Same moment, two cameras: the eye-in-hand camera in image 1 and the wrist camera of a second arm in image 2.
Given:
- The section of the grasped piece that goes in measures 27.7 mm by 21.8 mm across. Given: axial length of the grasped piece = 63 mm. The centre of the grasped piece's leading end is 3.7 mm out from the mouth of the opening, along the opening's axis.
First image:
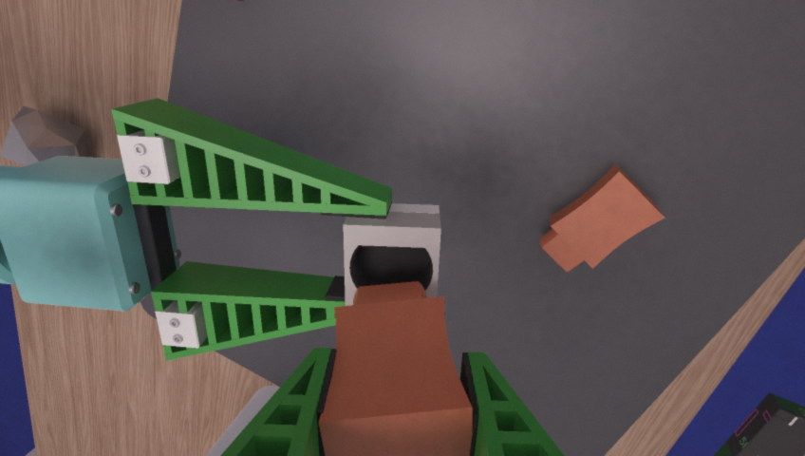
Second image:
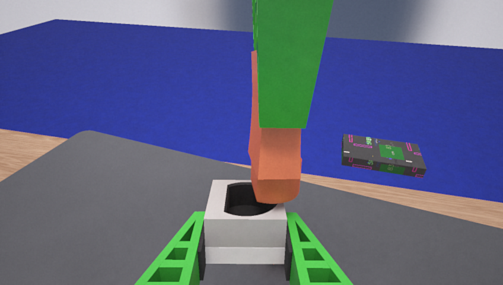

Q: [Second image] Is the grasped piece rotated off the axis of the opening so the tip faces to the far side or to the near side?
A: Near side

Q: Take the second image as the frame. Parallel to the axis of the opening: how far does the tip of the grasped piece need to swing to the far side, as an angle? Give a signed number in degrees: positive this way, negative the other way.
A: 5

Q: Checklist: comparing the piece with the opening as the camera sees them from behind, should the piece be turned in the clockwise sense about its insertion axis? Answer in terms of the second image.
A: Yes

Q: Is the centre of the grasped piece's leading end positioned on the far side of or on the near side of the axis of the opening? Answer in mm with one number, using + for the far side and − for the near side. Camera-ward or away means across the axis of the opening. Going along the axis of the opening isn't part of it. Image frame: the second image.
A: 0.6

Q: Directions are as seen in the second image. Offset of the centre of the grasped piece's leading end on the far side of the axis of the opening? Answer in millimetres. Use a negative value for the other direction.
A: 0.6
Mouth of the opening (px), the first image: (391,269)
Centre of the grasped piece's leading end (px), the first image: (390,301)
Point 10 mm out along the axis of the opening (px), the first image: (389,283)
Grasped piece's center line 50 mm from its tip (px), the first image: (396,400)
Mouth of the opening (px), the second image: (245,197)
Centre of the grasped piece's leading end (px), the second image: (269,190)
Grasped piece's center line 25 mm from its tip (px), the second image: (272,139)
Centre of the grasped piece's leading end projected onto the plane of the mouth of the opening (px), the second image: (269,197)
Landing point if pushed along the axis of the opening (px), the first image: (390,295)
